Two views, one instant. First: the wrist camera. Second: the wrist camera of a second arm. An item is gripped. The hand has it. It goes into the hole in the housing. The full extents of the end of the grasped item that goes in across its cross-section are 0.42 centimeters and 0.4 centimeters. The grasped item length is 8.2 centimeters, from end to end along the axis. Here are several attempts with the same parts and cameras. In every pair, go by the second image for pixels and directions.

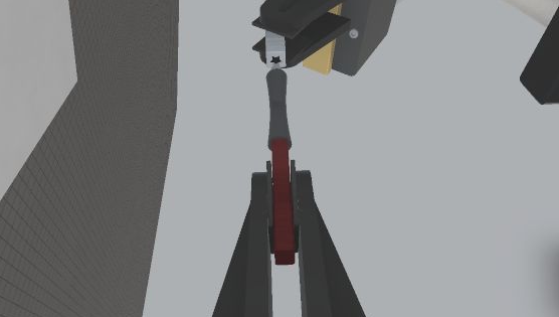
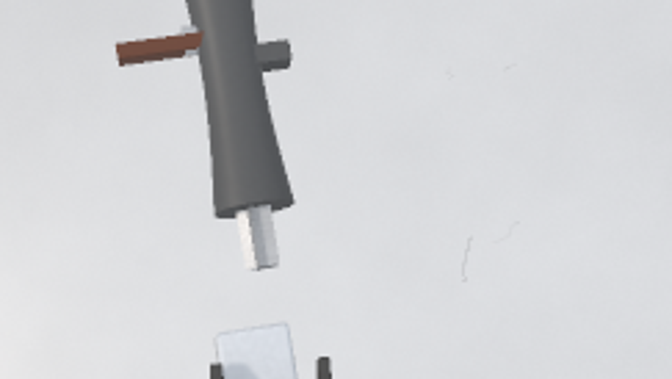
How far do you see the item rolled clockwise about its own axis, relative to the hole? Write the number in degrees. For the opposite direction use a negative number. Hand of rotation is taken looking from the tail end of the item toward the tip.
0
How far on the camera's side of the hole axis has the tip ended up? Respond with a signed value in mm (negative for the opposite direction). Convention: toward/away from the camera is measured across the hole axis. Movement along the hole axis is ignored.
-0.3
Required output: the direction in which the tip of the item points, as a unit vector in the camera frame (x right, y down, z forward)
[0.16, 0.99, -0.04]

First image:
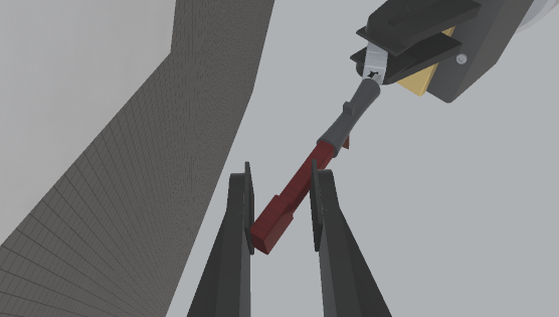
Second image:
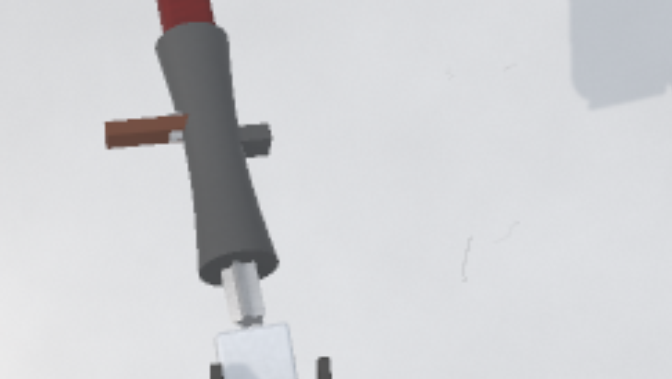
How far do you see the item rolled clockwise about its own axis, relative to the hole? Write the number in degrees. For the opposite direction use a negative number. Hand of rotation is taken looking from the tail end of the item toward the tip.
-6
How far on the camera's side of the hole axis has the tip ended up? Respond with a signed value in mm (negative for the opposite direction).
1.9
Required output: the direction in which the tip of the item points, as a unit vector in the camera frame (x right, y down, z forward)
[0.19, 0.90, -0.38]

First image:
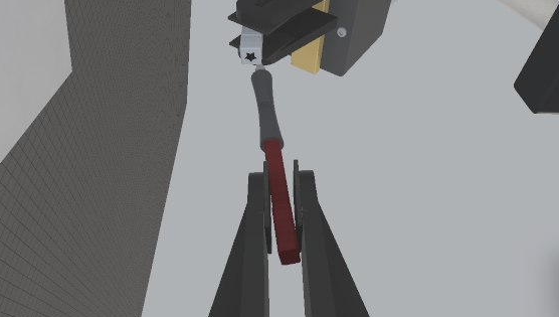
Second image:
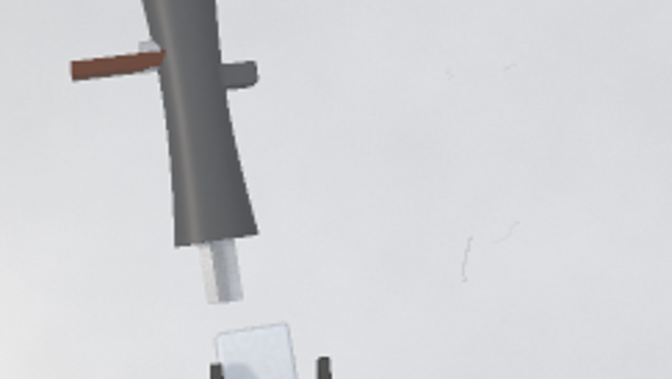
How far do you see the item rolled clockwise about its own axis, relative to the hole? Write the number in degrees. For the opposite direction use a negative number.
-5
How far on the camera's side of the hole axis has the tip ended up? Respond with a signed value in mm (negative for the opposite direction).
3.8
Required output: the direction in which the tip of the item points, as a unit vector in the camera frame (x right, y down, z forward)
[0.15, 0.98, 0.11]

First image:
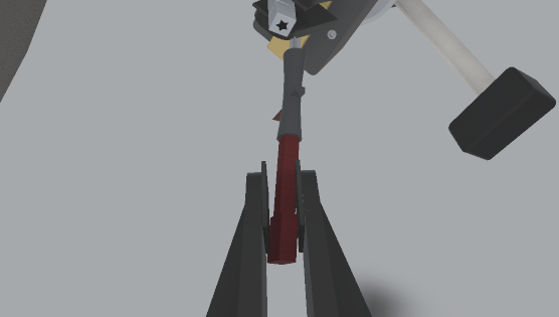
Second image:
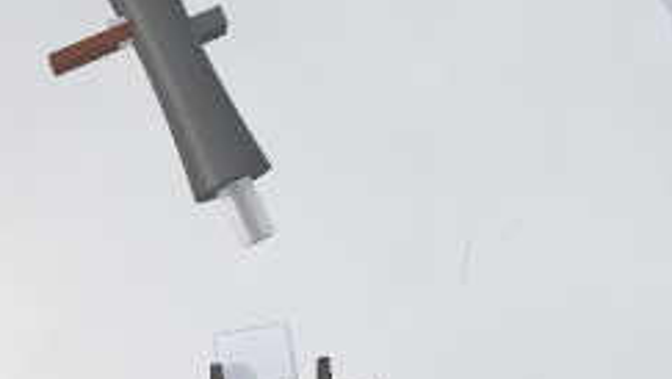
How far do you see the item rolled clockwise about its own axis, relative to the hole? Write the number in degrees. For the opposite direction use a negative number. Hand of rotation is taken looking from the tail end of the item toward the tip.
-3
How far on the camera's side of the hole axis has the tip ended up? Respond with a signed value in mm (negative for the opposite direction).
3.7
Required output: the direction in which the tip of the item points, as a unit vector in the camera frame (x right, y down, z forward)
[0.43, 0.90, 0.00]

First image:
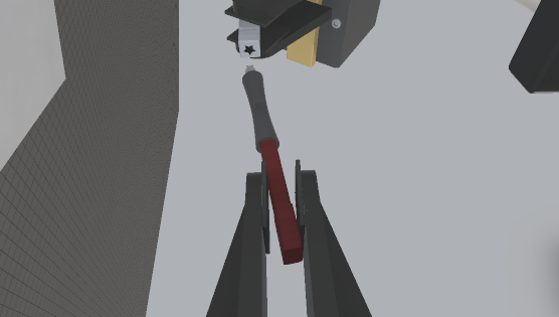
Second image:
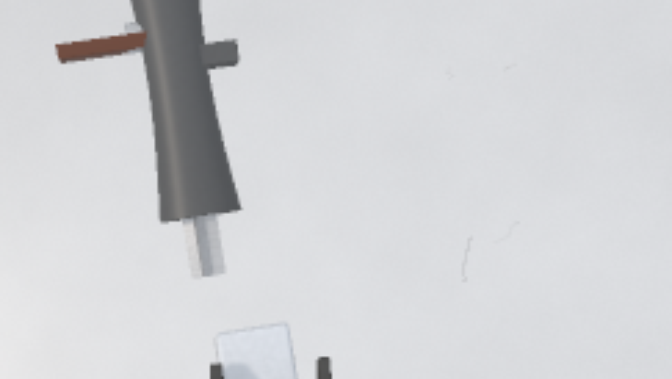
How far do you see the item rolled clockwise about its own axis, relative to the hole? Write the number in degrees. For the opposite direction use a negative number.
1
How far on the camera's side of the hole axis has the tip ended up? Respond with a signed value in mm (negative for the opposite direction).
0.1
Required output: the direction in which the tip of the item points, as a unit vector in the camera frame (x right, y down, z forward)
[0.16, 0.98, 0.12]

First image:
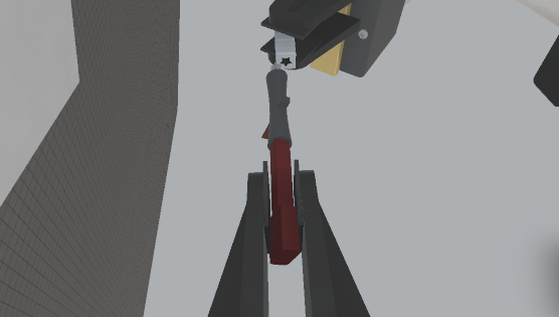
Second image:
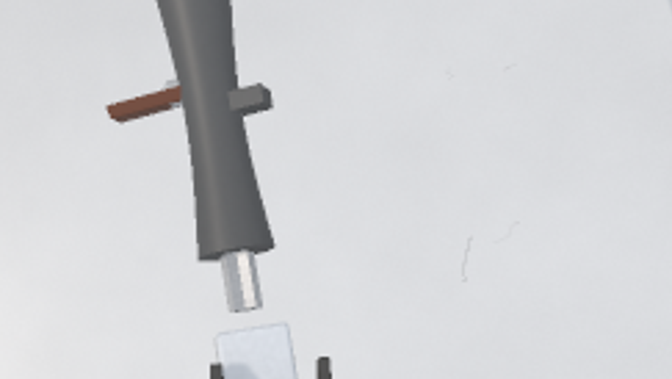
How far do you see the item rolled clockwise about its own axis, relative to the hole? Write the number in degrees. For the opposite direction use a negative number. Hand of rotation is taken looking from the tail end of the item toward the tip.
23
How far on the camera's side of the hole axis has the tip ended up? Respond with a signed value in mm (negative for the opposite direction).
-4.1
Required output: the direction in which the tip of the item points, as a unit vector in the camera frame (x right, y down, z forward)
[0.16, 0.99, -0.04]
